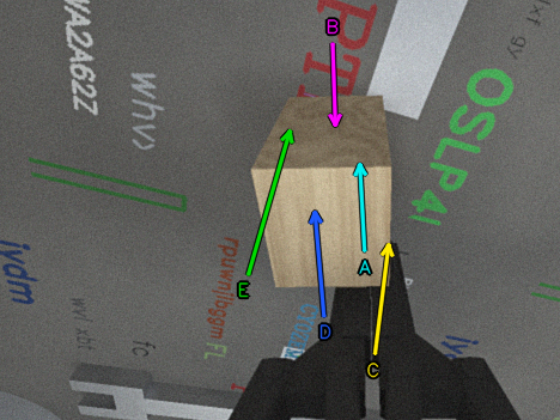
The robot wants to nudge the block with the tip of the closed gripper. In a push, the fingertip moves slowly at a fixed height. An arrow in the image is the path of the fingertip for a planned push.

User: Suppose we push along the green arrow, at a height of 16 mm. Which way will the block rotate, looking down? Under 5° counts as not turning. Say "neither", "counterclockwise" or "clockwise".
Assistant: clockwise
